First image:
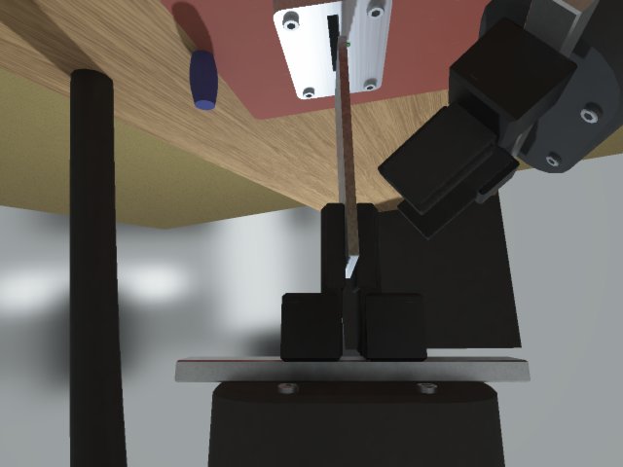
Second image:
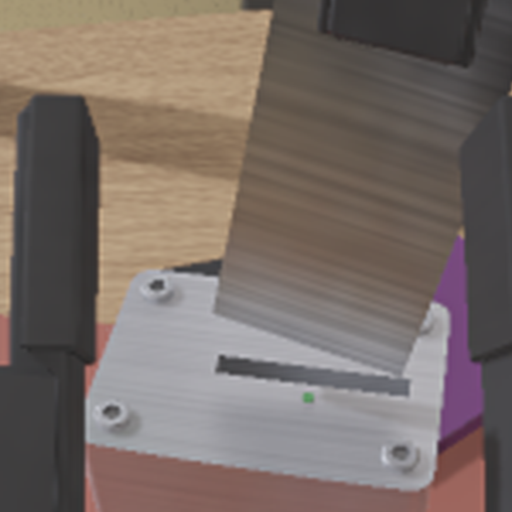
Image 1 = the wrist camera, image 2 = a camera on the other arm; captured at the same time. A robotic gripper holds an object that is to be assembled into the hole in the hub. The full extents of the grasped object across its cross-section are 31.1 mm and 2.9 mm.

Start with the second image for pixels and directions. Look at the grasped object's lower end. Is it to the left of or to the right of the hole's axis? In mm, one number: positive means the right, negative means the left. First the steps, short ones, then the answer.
Tip at x=308, y=340, hole at x=312, y=376
Gap along the axis ≈ 9.7 mm
Pushed straight in, it lands at x=308, y=379
Its miss has a component of 4.4 px to the left
Scale that way ≈ 6.13 px/mm
Offset = 4.4 / 6.13 = 0.7 mm
Answer: -0.7

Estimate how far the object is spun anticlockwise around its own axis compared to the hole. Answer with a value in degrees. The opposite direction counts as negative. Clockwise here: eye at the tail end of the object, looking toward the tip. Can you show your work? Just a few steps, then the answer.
Across its tip, its midline runs from x=215, y=308 to x=402, y=371
Matched to the hole, that would run from x=212, y=315 to x=404, y=363
So it's rolled about 6° clockwise
Answer: -6

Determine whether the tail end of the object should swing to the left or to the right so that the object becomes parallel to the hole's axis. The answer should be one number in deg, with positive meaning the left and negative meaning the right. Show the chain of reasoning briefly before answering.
Tip at x=308, y=340
50 mm back along its center line: x=384, y=76
If it were straight, that would be at x=310, y=72
The difference has a component of 75.1 px to the right
At about 7.94 px/mm, that's 75.1 / 7.94 = 9.5 mm
Its tail end leans asin(9.5 / 50) = 11° that way, so its tip points to the left
Answer: 11

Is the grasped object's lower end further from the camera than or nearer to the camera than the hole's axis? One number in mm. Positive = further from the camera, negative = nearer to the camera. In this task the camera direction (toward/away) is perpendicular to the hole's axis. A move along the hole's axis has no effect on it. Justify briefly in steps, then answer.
The second image: tip at x=308, y=340, hole at x=312, y=376
The first image: tip at x=339, y=70, hole at x=335, y=46
Let g be the gap along the axis, d the offset away from the second image's camera, and s the offset to the right in the second image
s ≈ -0.7 mm
In the second image it looks 5.6 mm out along the axis: 0.64 g + 0.77 d = 5.6
In the first image it looks 0.8 mm across the axis (right is positive): -0.99 d - 0.14 s = 0.8
Solving: g = 9.6 mm, d = -0.7 mm
Answer: -0.7
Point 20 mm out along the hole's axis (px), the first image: x=339, y=95
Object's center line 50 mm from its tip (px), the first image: x=345, y=190
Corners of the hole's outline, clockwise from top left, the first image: x=326, y=15, x=338, y=14, x=341, y=70, x=332, y=71
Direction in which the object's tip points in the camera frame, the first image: [-0.02, -0.95, 0.30]
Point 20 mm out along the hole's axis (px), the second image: x=314, y=290
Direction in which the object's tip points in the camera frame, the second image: [-0.13, 0.75, 0.65]
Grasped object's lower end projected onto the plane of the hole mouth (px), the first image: x=337, y=47
